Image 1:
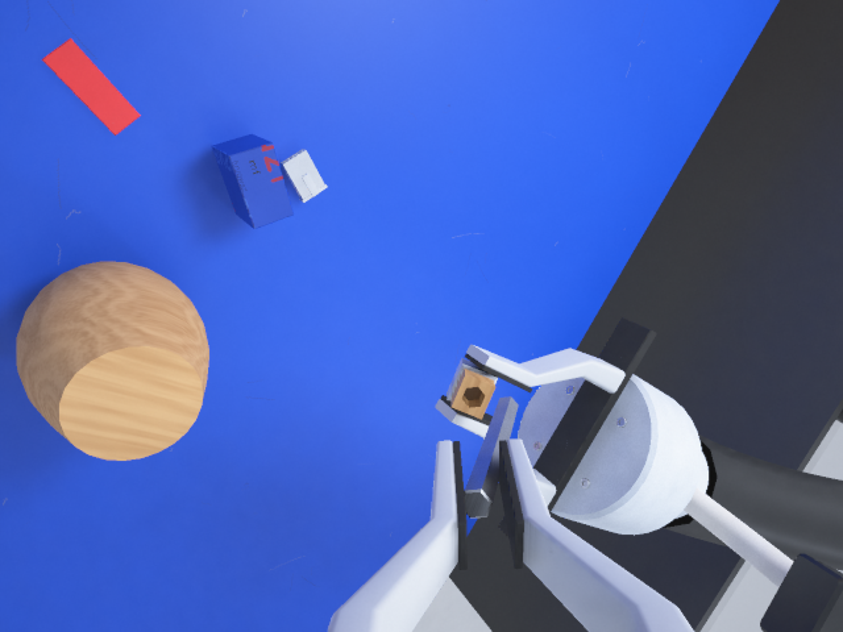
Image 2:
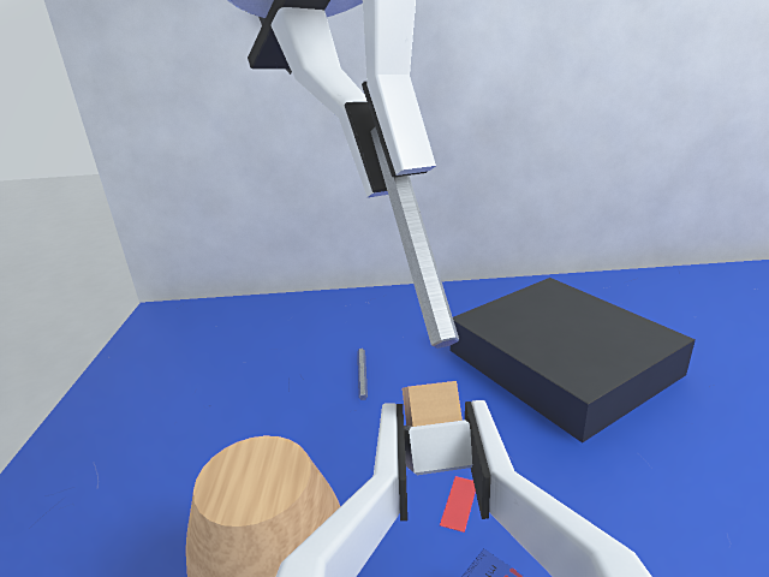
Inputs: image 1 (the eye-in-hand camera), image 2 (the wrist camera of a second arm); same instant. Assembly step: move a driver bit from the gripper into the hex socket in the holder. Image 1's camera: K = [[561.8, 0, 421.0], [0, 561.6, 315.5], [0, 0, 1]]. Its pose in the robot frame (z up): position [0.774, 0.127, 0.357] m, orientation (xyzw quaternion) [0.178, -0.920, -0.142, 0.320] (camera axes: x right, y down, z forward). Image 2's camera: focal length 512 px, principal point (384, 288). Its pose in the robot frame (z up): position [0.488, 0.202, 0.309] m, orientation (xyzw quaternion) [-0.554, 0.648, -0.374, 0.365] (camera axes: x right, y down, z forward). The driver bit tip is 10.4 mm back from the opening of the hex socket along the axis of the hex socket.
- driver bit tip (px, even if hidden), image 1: (507, 406)
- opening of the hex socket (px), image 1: (473, 397)
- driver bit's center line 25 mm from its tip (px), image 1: (499, 429)
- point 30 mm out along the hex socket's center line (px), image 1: (477, 421)
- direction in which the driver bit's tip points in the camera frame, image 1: [0.25, -0.16, 0.96]
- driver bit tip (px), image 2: (445, 343)
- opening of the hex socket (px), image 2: (428, 384)
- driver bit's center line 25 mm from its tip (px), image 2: (422, 265)
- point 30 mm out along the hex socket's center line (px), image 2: (415, 287)
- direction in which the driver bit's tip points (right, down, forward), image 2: [0.23, 0.90, -0.36]
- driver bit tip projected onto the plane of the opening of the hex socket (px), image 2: (451, 381)
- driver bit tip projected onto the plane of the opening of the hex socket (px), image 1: (504, 398)

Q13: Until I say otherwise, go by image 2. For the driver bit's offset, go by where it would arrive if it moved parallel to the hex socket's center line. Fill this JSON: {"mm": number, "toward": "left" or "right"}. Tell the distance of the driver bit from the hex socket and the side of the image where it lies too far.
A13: {"mm": 6.7, "toward": "right"}

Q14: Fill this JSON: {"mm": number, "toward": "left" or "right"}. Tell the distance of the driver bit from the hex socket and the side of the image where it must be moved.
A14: {"mm": 6.7, "toward": "left"}

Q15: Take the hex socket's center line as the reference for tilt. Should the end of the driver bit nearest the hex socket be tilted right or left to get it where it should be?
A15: left

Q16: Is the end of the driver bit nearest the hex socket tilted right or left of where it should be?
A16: right

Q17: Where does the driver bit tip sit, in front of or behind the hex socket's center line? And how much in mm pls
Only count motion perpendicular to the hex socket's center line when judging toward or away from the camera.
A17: in front, 10.2 mm

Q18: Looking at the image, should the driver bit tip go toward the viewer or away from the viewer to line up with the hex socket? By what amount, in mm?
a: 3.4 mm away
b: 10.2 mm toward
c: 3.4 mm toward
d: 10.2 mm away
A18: d

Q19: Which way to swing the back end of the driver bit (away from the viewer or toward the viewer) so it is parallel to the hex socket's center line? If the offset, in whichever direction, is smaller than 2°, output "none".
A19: toward

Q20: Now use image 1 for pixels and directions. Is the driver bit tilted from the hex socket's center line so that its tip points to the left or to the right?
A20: right
